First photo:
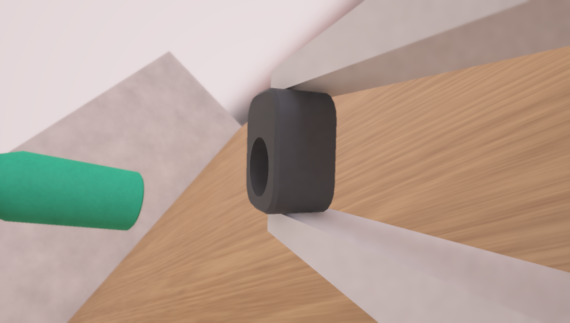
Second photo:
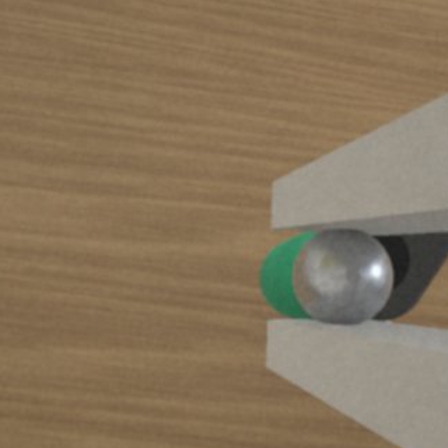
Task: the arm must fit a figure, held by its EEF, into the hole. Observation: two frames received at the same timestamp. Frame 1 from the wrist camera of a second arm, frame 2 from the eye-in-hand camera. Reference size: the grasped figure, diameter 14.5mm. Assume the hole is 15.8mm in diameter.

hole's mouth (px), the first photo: (258, 166)
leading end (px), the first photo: (133, 201)
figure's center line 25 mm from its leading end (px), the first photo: (8, 184)
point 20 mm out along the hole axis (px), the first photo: (180, 166)
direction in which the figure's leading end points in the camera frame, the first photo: [0.74, 0.20, 0.64]
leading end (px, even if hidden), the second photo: (298, 278)
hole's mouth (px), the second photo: (373, 259)
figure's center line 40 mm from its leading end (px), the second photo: (342, 276)
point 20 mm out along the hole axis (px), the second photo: (360, 256)
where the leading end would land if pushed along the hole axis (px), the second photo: (330, 279)
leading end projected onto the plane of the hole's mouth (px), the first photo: (251, 197)
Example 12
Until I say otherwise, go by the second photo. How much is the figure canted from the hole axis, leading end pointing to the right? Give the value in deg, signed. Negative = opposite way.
-22
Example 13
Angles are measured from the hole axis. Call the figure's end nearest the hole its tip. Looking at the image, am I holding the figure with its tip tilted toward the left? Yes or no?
Yes
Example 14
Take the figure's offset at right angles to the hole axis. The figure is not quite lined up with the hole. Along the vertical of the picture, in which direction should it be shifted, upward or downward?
Upward
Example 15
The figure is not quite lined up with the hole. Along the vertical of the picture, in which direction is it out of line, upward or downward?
Downward
